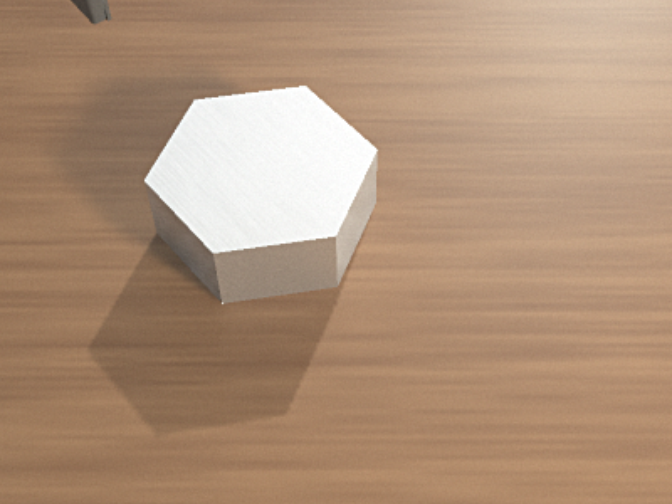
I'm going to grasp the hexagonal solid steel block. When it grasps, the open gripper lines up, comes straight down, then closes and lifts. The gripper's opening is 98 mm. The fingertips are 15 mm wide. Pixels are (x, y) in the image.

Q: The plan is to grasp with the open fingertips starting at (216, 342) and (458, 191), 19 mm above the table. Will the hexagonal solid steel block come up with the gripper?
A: No.
